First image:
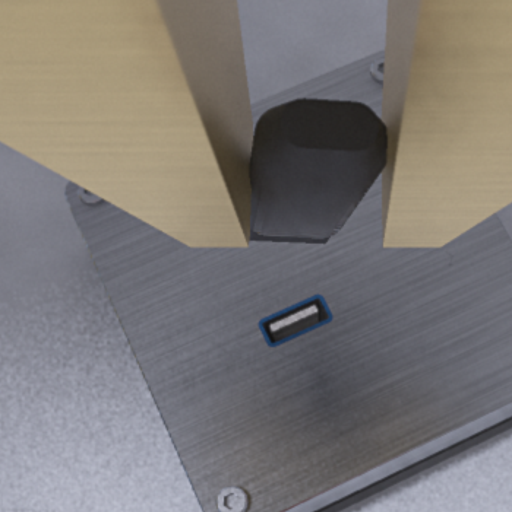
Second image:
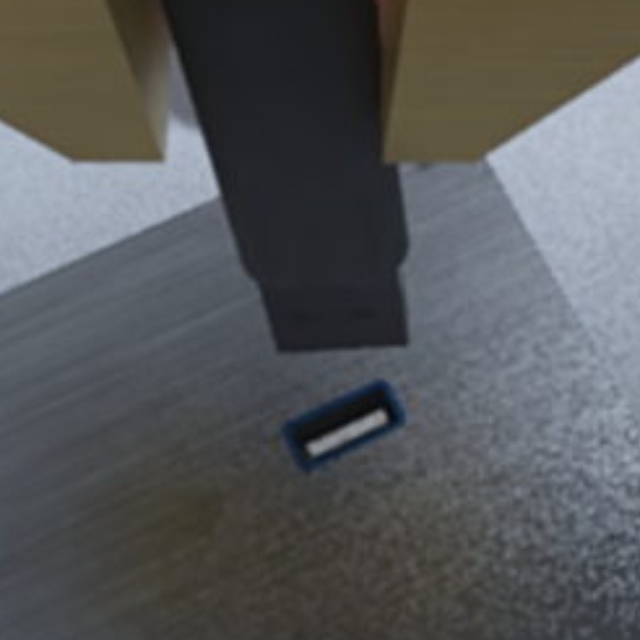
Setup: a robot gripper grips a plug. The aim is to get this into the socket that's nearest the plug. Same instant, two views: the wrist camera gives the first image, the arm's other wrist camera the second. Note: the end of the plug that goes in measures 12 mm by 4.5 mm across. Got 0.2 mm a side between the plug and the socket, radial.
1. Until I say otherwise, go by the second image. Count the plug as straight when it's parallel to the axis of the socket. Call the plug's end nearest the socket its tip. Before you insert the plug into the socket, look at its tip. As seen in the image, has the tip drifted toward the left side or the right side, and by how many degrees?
The right side, 8 degrees
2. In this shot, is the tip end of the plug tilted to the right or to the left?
It's tilted to the right.
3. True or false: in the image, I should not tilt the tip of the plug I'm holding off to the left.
False
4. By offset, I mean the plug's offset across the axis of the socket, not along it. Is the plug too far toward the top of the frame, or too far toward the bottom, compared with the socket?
Too far toward the bottom
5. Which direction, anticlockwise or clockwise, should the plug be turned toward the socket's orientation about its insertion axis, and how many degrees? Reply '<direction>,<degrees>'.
anticlockwise,26
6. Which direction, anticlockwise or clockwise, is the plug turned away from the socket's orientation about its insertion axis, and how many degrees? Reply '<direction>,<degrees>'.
clockwise,26
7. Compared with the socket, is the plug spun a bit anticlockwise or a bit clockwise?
clockwise
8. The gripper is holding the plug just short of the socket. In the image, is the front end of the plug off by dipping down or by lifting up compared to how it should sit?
down
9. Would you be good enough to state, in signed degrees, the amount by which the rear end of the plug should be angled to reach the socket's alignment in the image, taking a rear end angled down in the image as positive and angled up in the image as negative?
+15°
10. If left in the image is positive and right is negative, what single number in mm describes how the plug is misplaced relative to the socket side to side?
+1 mm
